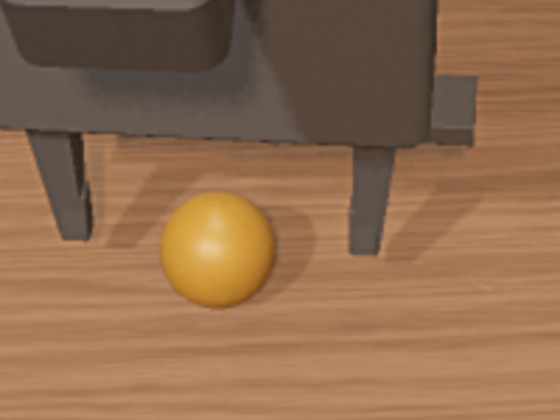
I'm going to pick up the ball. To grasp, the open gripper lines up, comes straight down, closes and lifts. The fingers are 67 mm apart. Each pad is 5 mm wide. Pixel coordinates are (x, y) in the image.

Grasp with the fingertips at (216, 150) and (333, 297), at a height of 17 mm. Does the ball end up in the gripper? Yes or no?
No
